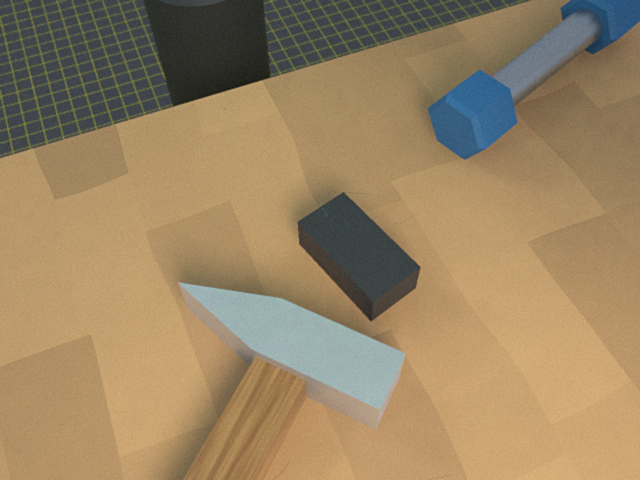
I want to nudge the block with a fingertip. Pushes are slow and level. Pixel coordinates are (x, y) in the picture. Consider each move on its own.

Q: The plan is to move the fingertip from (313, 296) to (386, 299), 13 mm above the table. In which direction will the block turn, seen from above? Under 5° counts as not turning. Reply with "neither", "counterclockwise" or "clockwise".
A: counterclockwise

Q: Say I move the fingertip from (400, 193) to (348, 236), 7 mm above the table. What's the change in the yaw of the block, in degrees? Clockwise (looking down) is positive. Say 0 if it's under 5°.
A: -19
